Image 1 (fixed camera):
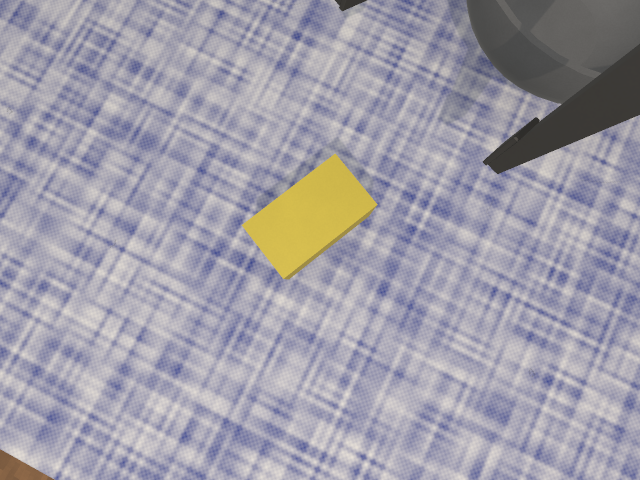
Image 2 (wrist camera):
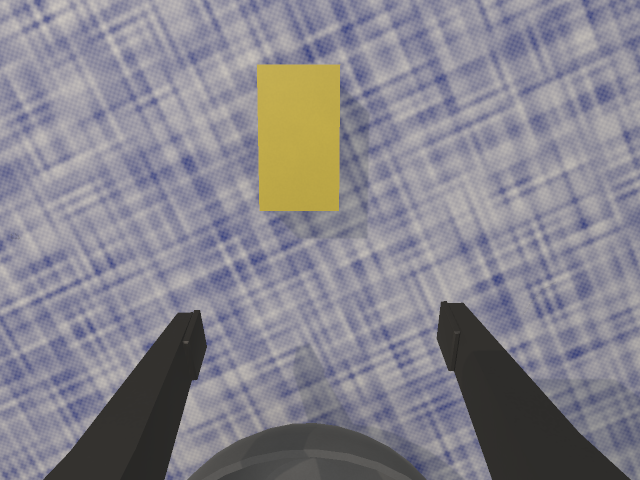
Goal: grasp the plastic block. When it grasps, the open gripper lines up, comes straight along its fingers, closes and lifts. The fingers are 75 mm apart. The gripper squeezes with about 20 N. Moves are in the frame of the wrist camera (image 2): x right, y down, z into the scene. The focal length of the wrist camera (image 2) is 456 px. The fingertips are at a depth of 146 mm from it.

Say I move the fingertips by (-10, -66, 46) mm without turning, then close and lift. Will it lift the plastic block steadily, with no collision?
Yes.

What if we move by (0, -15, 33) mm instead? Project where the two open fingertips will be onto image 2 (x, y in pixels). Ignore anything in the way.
(226, 274) and (417, 267)

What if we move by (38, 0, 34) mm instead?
(323, 311) and (512, 304)

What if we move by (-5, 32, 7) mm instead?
(195, 418) and (418, 410)

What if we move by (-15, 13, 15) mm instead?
(173, 355) and (385, 347)

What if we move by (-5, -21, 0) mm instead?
(189, 261) and (423, 253)

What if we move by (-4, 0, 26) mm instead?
(212, 314) and (410, 307)
